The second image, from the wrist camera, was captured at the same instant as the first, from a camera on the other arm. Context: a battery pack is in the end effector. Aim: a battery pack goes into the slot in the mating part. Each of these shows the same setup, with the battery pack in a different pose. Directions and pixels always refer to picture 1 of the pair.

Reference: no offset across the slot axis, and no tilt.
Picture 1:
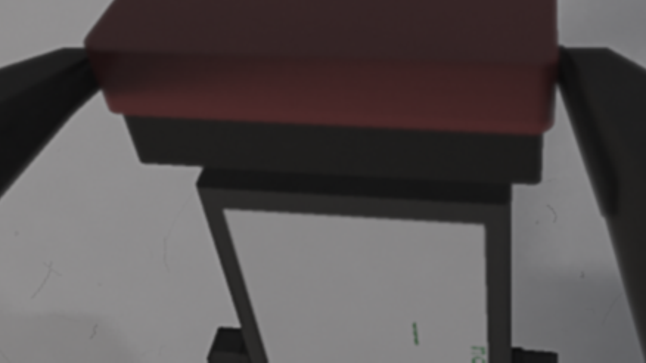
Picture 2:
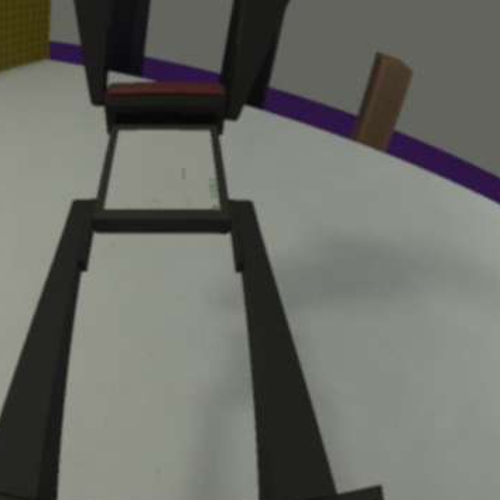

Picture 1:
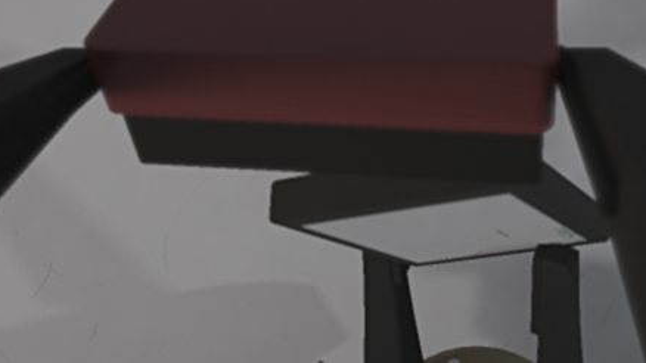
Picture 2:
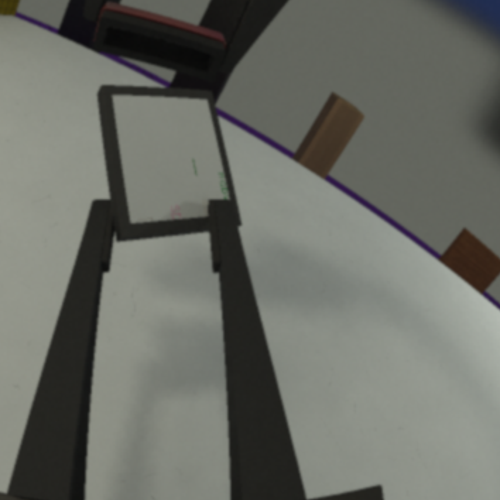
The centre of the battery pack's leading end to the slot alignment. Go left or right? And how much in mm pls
Left, 5.7 mm
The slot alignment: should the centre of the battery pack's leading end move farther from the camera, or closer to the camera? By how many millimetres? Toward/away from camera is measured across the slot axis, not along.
Closer, 9.6 mm
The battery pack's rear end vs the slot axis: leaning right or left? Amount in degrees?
Right, 26 degrees
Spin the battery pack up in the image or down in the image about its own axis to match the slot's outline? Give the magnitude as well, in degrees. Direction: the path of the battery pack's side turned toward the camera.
Down, 3 degrees

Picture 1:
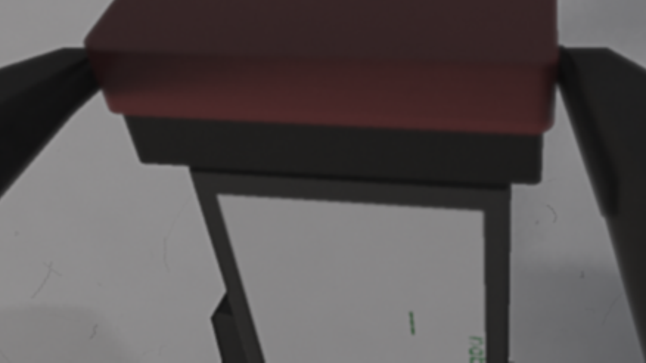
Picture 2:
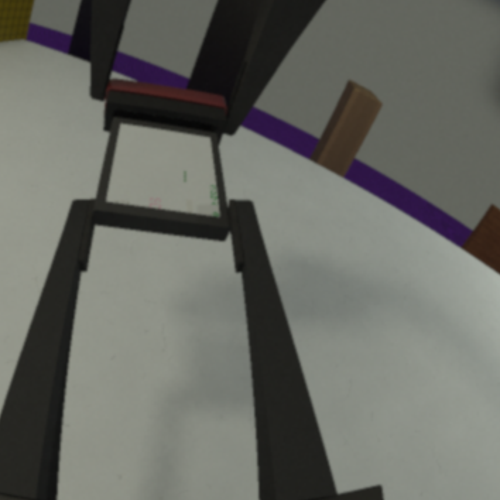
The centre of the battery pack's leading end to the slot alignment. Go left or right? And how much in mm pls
Right, 0.2 mm
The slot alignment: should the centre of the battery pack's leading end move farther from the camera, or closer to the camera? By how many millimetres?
Farther, 0.4 mm
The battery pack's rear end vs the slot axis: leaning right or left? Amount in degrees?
0 degrees
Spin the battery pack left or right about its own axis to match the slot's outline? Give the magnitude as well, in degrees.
0 degrees
